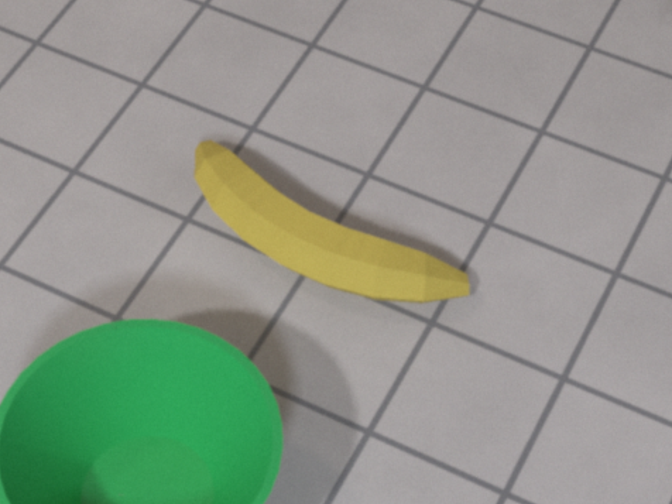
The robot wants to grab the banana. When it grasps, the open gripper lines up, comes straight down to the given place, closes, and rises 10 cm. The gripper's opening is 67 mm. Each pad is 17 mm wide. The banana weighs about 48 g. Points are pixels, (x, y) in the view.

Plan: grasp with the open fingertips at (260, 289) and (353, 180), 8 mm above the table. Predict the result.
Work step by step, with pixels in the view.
Way in: clear.
The fingers overlap it by 16 mm from their tips.
Width at the pads: 27 mm
Once gripped, the pads press on it head-on.
Weight: about 48 g
Center of mass: (307, 233), 5 mm horizontally from the middle of where it's gripped
The pads can hold that.
Answer: It's held firmly, and lifts cleanly.
